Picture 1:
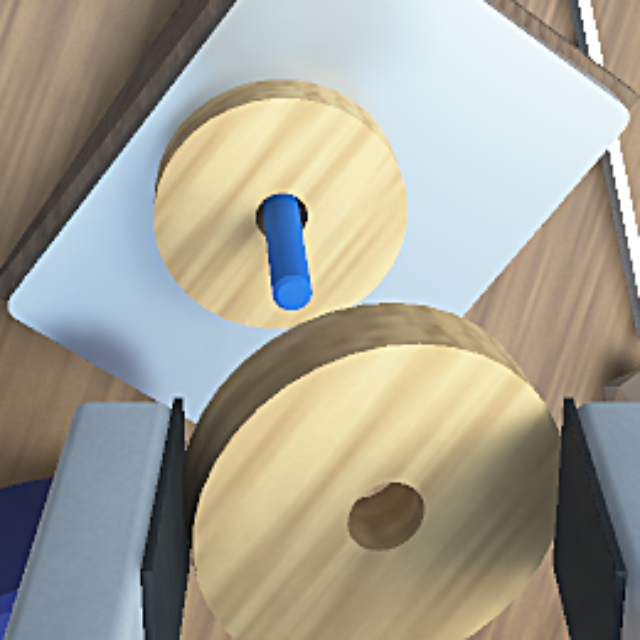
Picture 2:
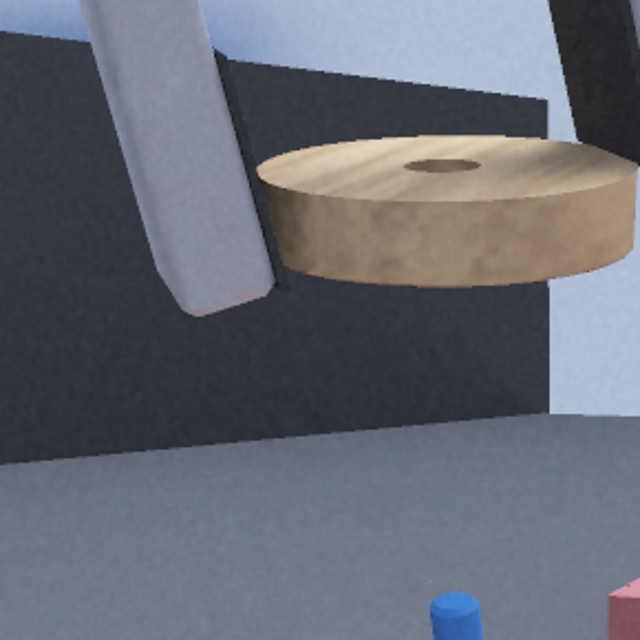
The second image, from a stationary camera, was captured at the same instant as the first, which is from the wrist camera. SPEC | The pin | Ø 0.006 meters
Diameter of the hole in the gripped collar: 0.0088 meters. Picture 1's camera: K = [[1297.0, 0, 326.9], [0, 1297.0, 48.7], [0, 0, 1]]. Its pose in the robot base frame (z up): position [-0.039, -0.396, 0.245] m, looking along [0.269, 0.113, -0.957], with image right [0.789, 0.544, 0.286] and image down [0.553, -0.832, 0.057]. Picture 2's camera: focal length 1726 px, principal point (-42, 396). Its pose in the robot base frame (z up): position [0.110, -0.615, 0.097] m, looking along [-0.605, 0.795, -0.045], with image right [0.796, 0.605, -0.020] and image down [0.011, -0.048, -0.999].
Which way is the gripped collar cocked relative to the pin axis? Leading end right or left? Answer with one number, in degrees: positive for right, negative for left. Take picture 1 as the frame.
-9

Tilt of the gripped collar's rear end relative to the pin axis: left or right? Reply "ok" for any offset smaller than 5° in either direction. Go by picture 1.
Right

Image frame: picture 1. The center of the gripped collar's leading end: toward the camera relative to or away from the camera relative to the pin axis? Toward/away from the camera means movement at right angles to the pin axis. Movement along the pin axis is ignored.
Toward

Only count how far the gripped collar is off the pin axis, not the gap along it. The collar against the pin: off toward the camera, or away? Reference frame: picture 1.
toward the camera
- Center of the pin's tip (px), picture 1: (292, 295)
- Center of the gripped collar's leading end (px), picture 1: (363, 465)
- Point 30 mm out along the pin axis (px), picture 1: (309, 413)
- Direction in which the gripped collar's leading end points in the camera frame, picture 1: [-0.25, -0.31, 0.92]
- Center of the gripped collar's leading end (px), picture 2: (440, 243)
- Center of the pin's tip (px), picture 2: (453, 600)
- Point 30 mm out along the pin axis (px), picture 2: (420, 375)
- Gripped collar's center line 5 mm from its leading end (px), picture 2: (441, 201)
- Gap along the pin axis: 44.7 mm
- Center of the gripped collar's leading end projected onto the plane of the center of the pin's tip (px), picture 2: (486, 583)
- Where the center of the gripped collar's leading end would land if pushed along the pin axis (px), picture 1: (326, 278)
